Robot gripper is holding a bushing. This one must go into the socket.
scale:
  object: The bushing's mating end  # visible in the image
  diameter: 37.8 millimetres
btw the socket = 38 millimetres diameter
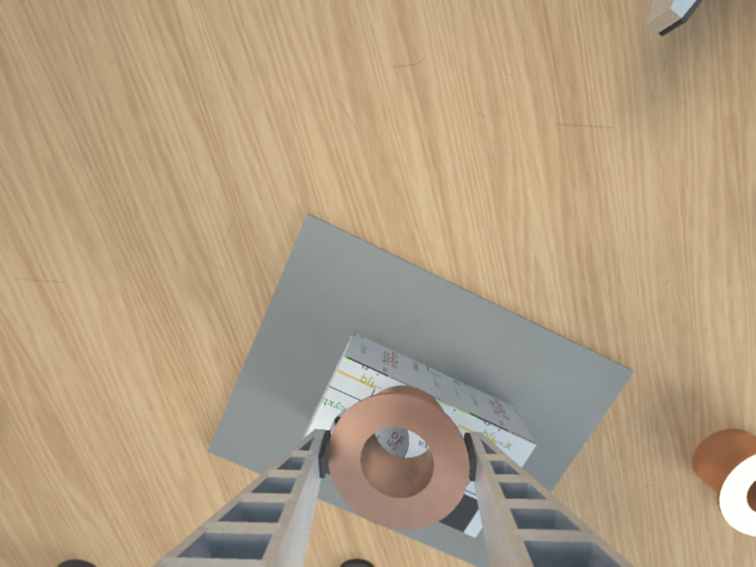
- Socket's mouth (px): (368, 440)
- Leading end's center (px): (404, 428)
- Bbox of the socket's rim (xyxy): [328, 403, 409, 475]
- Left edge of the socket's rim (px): (328, 437)
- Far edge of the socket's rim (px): (366, 475)
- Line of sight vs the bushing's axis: 27°
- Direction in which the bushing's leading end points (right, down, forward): [0.15, -0.10, 0.98]
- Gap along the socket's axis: 10 mm
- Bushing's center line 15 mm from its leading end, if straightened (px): (404, 451)
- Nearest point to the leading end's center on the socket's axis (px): (366, 455)
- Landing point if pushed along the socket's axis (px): (404, 414)
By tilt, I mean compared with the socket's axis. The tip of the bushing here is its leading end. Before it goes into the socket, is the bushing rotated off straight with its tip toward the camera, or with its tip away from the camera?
It's rotated with its tip away from the camera.
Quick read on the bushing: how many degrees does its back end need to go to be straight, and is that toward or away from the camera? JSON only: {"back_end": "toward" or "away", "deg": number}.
{"back_end": "away", "deg": 6}
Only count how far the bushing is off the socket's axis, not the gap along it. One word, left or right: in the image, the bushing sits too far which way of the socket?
right
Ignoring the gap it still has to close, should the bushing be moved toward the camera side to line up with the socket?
No
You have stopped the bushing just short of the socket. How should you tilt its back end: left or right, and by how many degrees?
Right, 7°
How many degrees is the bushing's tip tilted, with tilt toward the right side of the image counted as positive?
7°
